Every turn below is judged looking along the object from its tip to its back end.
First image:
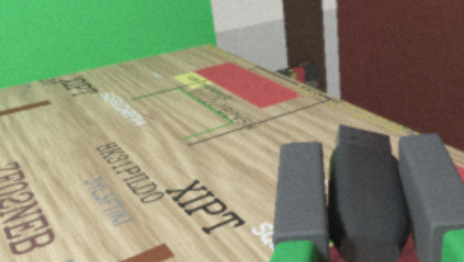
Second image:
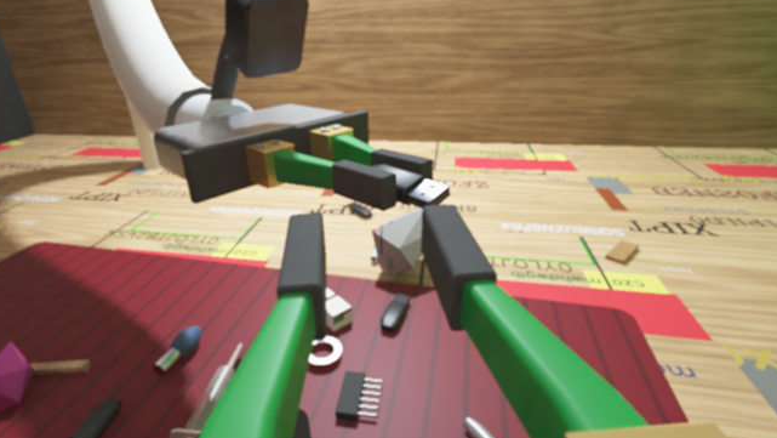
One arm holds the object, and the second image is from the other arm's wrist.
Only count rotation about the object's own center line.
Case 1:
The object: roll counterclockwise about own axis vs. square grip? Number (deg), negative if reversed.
16
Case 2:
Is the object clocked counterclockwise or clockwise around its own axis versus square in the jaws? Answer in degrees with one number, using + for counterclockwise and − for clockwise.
16
